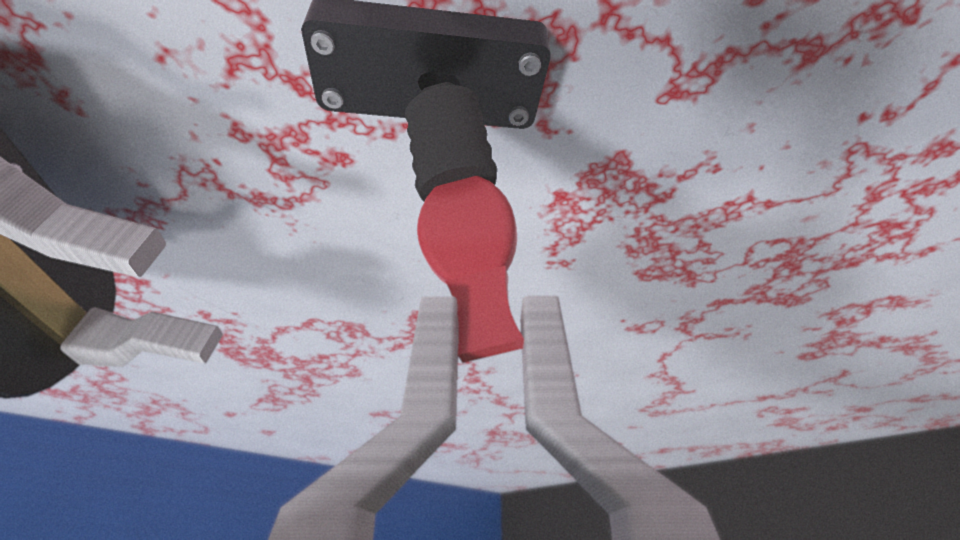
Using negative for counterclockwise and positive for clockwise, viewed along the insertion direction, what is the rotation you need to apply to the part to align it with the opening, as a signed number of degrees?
+17°
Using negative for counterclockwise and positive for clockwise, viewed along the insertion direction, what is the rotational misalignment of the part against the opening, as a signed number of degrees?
-17°
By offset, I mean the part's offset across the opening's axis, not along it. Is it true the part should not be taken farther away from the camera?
No
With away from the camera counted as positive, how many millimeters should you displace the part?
1.8 mm
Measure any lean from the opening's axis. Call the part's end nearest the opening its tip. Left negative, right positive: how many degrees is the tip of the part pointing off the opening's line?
-10°
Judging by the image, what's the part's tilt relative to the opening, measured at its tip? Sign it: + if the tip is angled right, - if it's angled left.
-10°
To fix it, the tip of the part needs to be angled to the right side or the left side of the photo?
It needs to be angled to the right side.
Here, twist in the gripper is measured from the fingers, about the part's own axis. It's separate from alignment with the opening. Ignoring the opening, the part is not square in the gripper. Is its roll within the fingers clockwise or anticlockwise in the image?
Anticlockwise
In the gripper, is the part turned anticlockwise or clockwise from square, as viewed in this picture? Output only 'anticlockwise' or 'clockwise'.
anticlockwise
